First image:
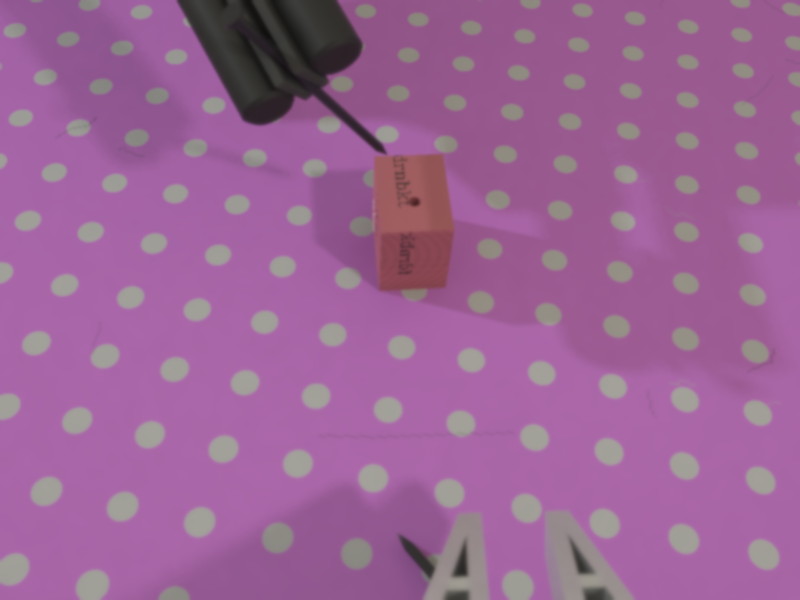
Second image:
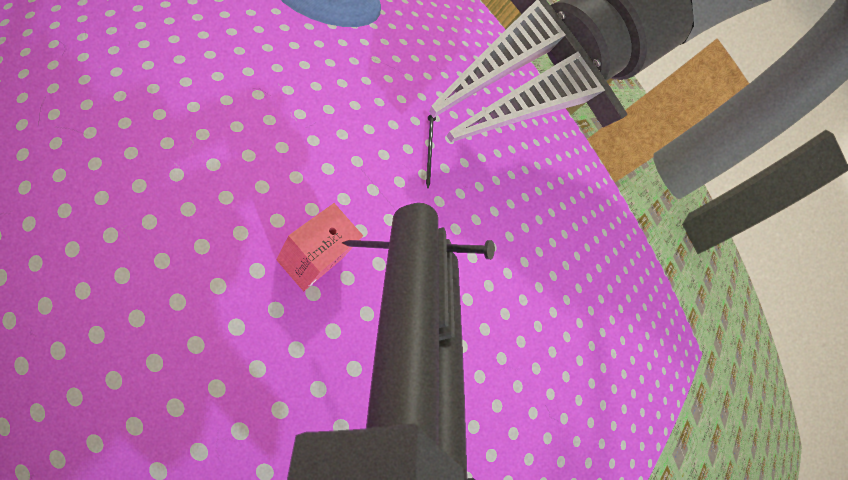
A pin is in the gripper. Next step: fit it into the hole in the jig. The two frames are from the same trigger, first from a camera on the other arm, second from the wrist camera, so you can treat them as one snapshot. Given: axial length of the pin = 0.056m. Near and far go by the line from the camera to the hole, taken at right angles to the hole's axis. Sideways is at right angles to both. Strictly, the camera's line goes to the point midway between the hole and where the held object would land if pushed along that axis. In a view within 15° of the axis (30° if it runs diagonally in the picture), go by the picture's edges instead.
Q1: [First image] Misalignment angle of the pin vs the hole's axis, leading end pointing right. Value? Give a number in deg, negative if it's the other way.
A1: 32.6
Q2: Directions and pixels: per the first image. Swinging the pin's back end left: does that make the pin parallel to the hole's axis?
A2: no
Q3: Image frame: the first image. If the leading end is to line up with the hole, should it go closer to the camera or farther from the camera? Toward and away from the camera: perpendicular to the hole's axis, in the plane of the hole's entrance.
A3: closer
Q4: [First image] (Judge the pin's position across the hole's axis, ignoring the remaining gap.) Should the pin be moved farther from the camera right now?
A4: No
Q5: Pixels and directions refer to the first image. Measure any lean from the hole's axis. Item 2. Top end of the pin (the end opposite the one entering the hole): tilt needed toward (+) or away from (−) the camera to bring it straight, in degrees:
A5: -12.0°
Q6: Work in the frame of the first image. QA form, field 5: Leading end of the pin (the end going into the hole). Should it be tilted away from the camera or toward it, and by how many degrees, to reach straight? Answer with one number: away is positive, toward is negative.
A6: -12.0°
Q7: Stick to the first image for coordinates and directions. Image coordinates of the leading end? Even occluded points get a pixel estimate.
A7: (386,154)
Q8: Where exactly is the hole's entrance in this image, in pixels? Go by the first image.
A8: (414,201)
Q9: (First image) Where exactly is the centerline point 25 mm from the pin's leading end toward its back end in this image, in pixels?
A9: (326,99)
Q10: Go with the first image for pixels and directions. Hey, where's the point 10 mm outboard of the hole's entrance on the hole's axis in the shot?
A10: (416,174)
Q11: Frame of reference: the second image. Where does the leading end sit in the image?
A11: (341,242)
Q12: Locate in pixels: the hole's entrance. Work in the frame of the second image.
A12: (332,231)
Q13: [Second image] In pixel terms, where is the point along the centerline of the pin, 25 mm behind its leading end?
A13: (398,245)
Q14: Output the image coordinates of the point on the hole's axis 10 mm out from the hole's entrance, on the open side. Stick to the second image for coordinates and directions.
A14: (341,219)
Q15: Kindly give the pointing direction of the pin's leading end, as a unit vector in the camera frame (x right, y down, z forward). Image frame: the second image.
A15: [-0.84, -0.01, 0.55]
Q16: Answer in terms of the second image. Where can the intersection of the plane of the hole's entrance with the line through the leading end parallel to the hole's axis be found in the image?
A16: (332,253)
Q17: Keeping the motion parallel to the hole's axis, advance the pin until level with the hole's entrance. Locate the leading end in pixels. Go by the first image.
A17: (385,182)
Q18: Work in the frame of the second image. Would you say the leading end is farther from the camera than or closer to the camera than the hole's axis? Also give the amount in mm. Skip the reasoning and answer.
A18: 7.7 mm closer
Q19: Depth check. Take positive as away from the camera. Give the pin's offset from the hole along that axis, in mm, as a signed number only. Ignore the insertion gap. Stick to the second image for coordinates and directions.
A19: -7.7
